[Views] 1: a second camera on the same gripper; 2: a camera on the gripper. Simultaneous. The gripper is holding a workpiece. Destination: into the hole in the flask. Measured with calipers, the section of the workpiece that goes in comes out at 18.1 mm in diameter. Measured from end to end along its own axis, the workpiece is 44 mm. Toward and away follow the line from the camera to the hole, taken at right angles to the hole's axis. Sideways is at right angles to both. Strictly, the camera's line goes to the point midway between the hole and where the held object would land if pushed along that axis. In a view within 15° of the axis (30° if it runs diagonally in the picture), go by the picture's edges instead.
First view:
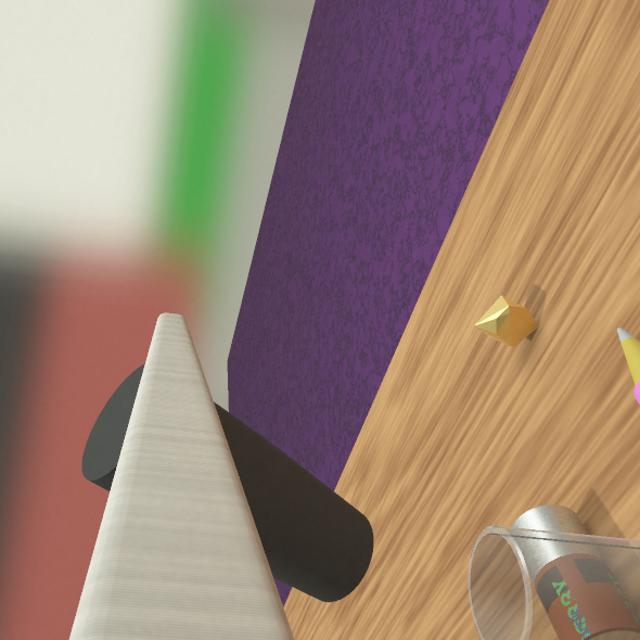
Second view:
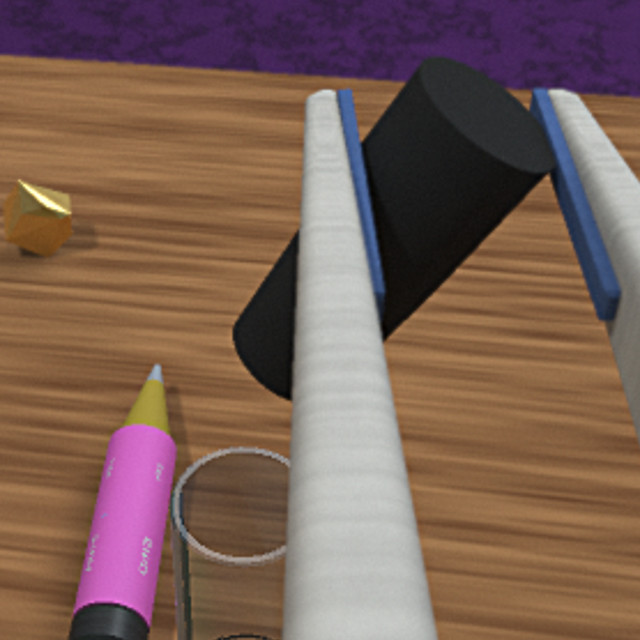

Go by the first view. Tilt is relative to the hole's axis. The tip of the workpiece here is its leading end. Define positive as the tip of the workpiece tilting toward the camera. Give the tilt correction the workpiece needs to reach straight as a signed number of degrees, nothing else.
25

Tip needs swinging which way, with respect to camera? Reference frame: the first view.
Toward the camera.

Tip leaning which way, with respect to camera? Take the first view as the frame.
Away from the camera.

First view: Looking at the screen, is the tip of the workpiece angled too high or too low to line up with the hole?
Too low

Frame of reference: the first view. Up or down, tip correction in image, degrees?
Up 20°

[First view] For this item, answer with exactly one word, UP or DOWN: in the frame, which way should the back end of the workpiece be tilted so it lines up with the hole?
DOWN

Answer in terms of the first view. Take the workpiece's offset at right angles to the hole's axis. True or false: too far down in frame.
False

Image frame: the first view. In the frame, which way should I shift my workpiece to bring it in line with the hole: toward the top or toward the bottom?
bottom

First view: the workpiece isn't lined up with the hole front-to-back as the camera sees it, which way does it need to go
back, away from the camera

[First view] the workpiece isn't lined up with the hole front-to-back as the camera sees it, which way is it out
forward, toward the camera

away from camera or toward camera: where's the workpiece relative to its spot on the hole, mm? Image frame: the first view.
toward camera, 4.0 mm
